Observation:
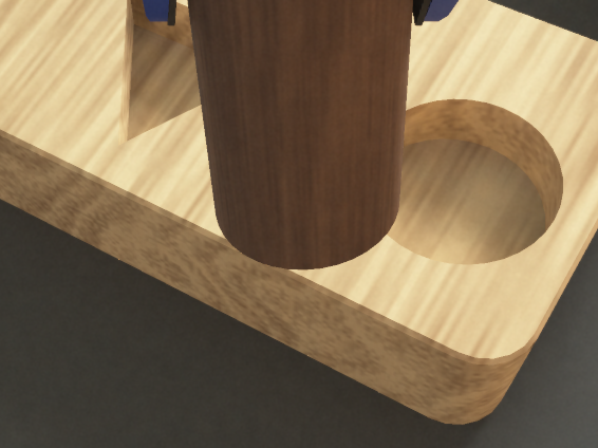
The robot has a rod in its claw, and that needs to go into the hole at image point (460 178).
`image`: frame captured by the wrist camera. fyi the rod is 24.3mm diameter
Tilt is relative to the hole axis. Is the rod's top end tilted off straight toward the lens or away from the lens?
Away from the lens, 10.6 degrees.
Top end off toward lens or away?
away
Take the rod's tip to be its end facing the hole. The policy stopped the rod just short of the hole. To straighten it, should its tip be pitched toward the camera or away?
Its tip should be pitched away from the camera.
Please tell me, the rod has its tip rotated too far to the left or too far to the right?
Too far to the right.
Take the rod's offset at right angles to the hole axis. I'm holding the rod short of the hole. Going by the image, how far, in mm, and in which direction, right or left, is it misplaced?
20 mm, left
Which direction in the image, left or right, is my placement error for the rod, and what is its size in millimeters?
Left, 20 mm
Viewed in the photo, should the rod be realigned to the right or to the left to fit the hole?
Right
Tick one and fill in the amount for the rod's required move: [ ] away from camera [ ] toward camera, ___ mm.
Away from camera, 17 mm
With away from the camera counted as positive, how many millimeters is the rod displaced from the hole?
-17 mm
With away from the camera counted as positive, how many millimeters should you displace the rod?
17 mm
